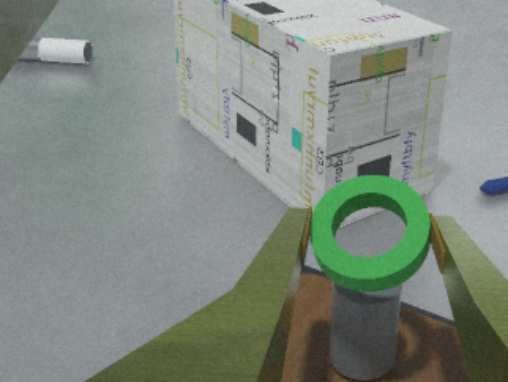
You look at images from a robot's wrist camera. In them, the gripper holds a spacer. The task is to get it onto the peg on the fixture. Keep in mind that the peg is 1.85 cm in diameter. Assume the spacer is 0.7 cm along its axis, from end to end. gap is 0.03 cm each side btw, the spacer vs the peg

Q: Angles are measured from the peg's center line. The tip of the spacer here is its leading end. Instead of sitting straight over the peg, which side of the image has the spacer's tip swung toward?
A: Right
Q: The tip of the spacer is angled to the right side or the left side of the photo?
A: It is angled to the right side.
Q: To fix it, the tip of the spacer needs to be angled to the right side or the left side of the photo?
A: It needs to be angled to the left side.
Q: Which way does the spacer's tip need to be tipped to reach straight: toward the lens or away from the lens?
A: Toward the lens, by 24°.
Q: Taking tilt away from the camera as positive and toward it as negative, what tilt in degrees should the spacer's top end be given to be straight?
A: +24°
